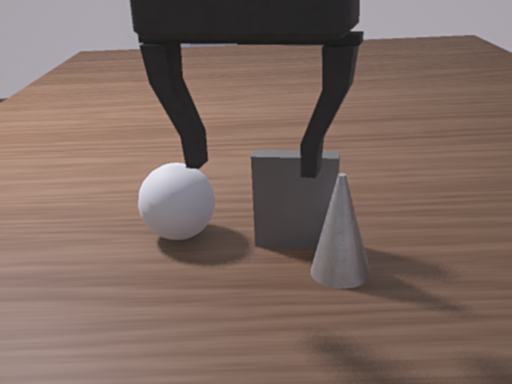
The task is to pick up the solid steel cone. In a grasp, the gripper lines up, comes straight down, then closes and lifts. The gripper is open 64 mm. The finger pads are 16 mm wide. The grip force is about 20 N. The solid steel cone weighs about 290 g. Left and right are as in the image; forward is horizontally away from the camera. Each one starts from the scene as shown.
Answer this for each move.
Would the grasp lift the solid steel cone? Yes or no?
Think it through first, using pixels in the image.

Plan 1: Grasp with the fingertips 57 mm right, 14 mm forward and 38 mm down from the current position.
Open fingertips: (294, 206) and (391, 215)
Their height above the table: 50 mm
Way in: clear.
The fingers overlap it by 23 mm from their tips.
Width at the pads: 16 mm
Once gripped, the pads press on it about 15° from head-on.
Weight: about 290 g
Center of mass: (341, 246), 3 mm horizontally from the middle of where it's gripped
The pads can hold that.
Answer: Yes

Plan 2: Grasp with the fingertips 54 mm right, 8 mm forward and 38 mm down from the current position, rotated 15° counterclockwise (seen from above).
Open fingertips: (289, 217) and (389, 215)
Their height above the table: 49 mm
Way in: clear.
The fingers overlap it by 12 mm from their tips.
They only catch its edge, so the first finger pushes it aside.
Answer: No

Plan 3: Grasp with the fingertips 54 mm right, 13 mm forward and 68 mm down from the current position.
Open fingertips: (291, 247) and (385, 258)
Their height above the table: 20 mm
Way in: clear.
The fingers overlap it by 53 mm from their tips.
Width at the pads: 30 mm
Once gripped, the pads press on it about 15° from head-on.
Weight: about 290 g
Center of mass: (341, 246), 7 mm horizontally from the middle of where it's gripped
The pads can hold that.
Answer: Yes

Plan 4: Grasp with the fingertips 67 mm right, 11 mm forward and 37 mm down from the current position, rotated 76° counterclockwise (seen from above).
Open fingertips: (337, 231) and (376, 194)
Their height above the table: 51 mm
Way in: clear.
The fingers overlap it by 11 mm from their tips.
They meet a corner or a slope.
That's too steep for friction to hold.
Answer: No

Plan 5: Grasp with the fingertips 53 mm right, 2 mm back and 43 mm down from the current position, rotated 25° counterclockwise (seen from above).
Open fingertips: (289, 233) and (387, 224)
Their height above the table: 45 mm
Way in: clear.
Between the pads: nothing. They close 4 mm to the side of it.
Answer: No

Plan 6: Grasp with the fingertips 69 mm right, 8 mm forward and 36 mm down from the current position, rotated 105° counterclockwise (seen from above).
Open fingertips: (368, 235) and (356, 193)
Their height above the table: 51 mm
Way in: clear.
The fingers overlap it by 15 mm from their tips.
They only catch its edge, so the first finger pushes it aside.
Answer: No

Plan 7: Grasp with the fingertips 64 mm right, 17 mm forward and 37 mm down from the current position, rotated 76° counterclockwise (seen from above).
Open fingertips: (331, 227) and (370, 190)
Their height above the table: 51 mm
Way in: clear.
The fingers overlap it by 22 mm from their tips.
Width at the pads: 15 mm
Once gripped, the pads press on it about 15° from head-on.
Weight: about 290 g
Center of mass: (341, 246), 3 mm horizontally from the middle of where it's gripped
The pads can hold that.
Answer: Yes
